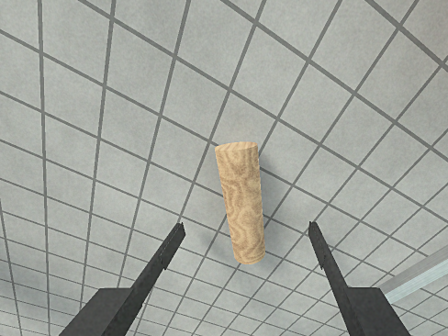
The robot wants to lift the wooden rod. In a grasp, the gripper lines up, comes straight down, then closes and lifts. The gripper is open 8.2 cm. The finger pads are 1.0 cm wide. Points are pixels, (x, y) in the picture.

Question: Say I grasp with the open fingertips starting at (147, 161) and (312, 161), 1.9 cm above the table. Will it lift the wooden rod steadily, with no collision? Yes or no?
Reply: No
